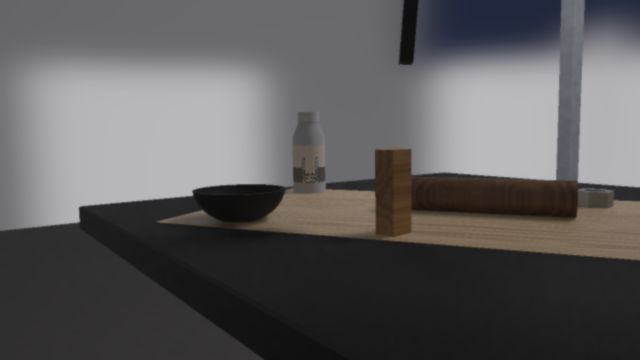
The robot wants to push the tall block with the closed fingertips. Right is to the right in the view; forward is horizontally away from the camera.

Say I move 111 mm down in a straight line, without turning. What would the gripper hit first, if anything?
Nothing
